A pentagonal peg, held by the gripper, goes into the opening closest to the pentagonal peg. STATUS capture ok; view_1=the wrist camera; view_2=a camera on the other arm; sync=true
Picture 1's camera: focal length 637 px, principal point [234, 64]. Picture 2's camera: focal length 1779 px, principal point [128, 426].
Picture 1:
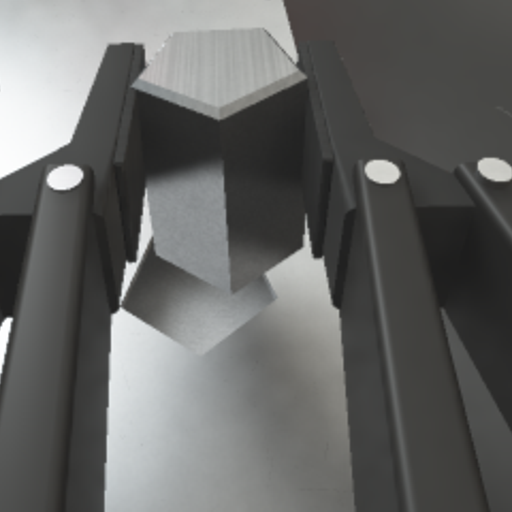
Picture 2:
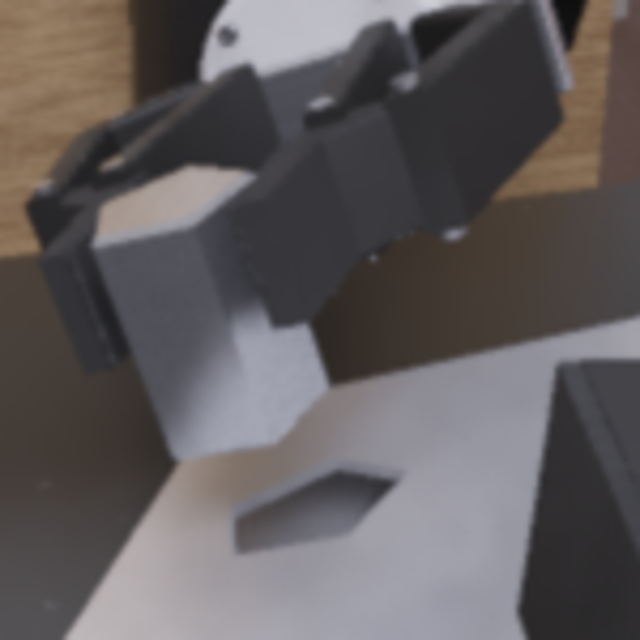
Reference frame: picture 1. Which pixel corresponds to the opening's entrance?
[198, 280]
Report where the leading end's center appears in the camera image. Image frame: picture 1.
[229, 237]
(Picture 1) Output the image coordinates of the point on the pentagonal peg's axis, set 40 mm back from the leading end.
[219, 69]
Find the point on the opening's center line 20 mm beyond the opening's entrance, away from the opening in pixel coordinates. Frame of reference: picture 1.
[195, 218]
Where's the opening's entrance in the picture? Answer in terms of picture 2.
[310, 504]
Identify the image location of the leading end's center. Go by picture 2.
[245, 419]
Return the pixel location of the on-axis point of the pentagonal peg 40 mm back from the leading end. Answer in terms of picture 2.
[167, 209]
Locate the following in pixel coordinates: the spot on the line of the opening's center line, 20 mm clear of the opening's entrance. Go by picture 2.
[271, 402]
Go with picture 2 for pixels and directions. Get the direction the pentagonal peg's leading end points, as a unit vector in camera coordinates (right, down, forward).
[0.34, 0.86, 0.39]
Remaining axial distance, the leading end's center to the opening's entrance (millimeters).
17.0 mm
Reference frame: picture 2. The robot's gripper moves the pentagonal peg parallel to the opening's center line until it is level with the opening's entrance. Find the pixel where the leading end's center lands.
[277, 504]
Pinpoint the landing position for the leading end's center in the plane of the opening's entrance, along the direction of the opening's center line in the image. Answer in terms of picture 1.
[229, 289]
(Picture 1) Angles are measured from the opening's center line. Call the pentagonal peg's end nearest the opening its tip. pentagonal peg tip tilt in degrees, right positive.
2.4
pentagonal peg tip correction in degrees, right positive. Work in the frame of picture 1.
-2.4
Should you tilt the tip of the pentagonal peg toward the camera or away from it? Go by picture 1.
away
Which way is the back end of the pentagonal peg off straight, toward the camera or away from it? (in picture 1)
Away from the camera, by 3.4°.
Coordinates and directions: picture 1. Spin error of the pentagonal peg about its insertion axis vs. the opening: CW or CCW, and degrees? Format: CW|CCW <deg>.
CW 2.1
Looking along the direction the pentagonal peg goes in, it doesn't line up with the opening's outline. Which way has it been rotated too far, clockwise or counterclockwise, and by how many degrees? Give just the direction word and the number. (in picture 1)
clockwise 2.1
